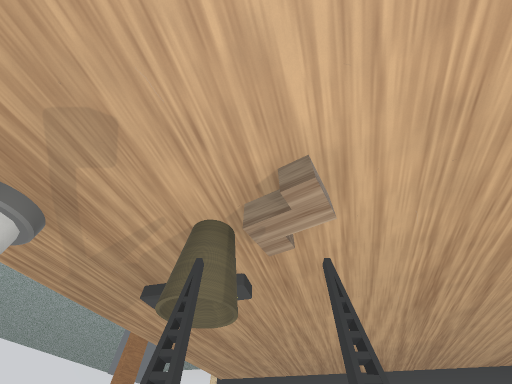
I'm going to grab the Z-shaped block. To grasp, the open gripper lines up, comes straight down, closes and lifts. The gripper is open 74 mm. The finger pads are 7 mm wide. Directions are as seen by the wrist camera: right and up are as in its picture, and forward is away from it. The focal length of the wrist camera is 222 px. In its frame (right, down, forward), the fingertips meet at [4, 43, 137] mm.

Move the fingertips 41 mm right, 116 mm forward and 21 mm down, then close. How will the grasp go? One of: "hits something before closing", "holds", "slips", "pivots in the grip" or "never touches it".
never touches it

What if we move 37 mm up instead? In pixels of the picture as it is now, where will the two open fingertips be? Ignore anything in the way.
[203, 202] and [323, 201]

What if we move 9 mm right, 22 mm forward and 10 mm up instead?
[222, 237] and [326, 237]
